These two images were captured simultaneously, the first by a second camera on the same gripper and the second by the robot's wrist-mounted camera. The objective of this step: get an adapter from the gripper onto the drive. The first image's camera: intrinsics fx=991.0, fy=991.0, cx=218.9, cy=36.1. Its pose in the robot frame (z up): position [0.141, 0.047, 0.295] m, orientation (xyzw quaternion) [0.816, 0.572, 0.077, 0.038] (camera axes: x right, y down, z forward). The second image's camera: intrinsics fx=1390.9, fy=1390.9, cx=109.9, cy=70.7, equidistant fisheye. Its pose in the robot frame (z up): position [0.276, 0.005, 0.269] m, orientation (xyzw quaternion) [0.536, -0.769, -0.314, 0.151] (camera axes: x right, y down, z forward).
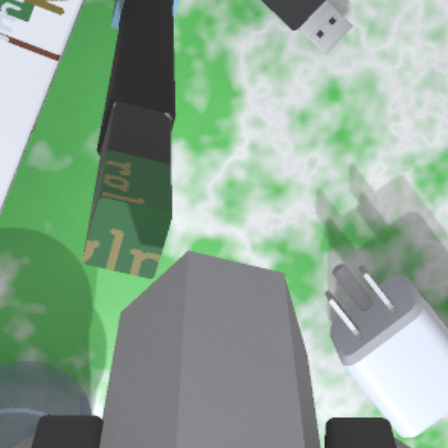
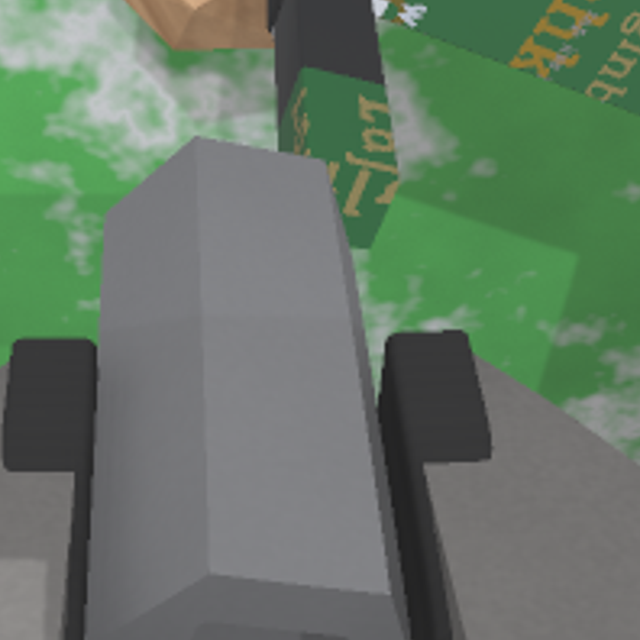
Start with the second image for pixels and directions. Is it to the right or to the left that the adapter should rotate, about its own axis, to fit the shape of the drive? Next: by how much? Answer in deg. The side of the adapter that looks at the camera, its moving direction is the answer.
Right, 1°

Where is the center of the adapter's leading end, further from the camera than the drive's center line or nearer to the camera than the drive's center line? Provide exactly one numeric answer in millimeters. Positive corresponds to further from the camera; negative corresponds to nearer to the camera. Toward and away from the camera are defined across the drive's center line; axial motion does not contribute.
-7

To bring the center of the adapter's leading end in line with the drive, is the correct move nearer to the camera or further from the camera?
Further

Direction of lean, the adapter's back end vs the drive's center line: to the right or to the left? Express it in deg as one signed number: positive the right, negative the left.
+3

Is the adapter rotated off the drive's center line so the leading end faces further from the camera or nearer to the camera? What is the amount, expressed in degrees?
Further, 1°
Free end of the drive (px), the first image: (127, 238)
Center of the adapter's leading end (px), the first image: (214, 332)
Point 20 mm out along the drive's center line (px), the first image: (119, 325)
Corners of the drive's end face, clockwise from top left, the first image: (99, 196), (173, 213), (154, 279), (81, 263)
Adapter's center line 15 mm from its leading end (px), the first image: (213, 416)
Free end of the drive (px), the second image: (339, 205)
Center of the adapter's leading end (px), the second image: (230, 234)
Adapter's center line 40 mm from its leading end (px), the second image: (252, 610)
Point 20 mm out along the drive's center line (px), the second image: (350, 351)
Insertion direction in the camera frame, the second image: [0.08, -0.55, 0.83]
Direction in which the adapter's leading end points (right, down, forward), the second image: [0.03, -0.53, 0.85]
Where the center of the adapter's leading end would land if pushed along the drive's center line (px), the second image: (231, 153)
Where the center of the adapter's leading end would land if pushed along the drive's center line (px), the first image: (210, 281)
